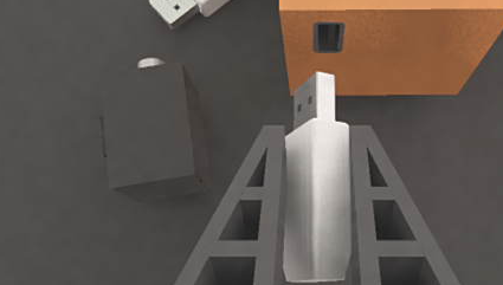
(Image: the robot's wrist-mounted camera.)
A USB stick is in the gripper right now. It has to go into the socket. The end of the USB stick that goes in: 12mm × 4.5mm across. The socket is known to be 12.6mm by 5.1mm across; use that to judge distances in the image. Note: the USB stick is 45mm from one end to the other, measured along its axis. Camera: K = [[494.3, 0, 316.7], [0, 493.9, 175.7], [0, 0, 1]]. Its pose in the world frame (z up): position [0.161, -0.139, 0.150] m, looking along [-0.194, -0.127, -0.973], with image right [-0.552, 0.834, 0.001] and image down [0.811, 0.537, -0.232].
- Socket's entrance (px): (328, 38)
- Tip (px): (313, 82)
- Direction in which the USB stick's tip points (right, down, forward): [-0.01, -0.97, 0.24]
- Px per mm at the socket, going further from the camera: 2.1
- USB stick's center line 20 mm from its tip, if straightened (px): (314, 166)
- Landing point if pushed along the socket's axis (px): (313, 37)
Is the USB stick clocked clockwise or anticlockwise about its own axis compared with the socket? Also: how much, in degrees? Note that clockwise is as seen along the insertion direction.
28° clockwise
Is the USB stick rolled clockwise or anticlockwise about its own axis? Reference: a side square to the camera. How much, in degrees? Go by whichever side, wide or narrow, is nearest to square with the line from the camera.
28° clockwise
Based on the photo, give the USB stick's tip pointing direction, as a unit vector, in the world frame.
[-0.83, -0.56, -0.01]
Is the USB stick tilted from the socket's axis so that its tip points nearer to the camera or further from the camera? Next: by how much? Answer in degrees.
0°
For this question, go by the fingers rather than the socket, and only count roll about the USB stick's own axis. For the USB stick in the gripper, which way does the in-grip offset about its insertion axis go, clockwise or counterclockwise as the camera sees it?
clockwise
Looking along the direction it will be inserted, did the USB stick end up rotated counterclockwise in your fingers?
No
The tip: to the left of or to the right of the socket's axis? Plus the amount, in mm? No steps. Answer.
3.6 mm left
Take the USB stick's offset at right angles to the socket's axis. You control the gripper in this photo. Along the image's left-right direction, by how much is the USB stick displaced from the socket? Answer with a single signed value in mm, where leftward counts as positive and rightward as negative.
+3.6 mm
